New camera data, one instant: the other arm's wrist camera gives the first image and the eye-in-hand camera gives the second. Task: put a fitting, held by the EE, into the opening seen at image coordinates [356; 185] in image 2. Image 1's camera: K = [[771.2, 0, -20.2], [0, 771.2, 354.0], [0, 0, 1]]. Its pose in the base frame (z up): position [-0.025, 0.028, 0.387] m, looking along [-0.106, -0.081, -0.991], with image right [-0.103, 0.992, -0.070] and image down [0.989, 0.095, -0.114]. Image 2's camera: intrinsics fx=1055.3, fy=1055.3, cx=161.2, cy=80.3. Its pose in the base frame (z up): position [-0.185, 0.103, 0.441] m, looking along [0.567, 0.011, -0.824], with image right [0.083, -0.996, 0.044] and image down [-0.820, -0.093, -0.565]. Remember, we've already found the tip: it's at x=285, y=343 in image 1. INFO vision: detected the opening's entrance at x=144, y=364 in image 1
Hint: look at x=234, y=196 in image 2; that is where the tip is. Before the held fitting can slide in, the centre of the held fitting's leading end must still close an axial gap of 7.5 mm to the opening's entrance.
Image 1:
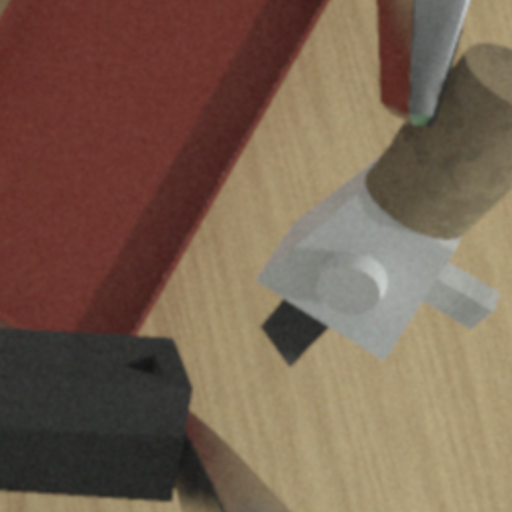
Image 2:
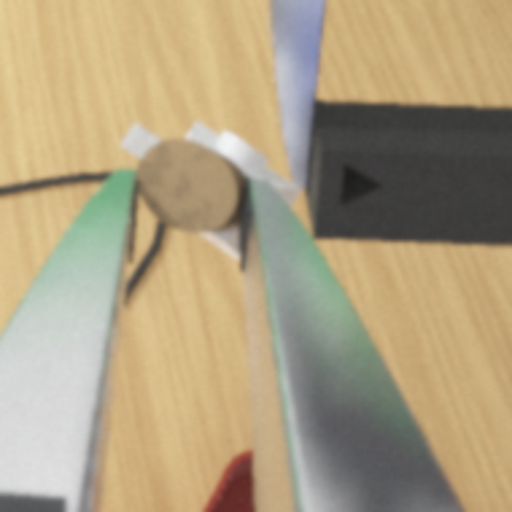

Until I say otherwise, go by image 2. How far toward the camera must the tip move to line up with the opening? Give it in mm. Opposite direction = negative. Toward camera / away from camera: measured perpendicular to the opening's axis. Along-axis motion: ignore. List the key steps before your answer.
Image 2: tip at x=234, y=196, opening at x=356, y=185
Image 1: tip at x=285, y=343, opening at x=144, y=364
Let g be the gap along the axis, d the offset away from image 2's camera, and s the offset to the right in image 2
s ≈ -31.4 mm
In image 2 it looks -5.4 mm out along the axis: 0.48 g + 0.87 d + 0.1 s = -5.4
In image 1 it looks 9.7 mm out along the axis: 0.89 g + 0.41 d - 0.18 s = 9.7
Solving: g = 7.7 mm, d = -6.8 mm
=> -6.8

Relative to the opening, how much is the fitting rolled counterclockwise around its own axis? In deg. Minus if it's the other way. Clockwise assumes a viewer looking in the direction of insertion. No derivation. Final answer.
-29

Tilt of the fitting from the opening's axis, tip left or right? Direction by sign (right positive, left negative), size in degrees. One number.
3

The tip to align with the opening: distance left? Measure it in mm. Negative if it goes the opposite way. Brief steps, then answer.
Tip at x=234, y=196, opening at x=356, y=185
Gap along the axis ≈ 7.5 mm
Pushed straight in, it lands at x=233, y=182
Its miss has a component of 120.7 px left
Scale that way ≈ 3.85 px/mm
Offset = 120.7 / 3.85 = 31.4 mm
=> -31.4

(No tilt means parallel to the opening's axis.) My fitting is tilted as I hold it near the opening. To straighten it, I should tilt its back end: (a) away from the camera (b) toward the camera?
a

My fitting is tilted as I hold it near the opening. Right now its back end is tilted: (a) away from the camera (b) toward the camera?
b
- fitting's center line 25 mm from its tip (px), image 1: x=345, y=278
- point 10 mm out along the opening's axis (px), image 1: x=150, y=326
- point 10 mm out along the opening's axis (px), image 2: x=361, y=204
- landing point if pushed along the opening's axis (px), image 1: x=278, y=371

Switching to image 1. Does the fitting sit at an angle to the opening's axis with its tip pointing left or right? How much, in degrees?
18° left

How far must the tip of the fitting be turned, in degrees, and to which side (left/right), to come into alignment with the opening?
18 degrees, right
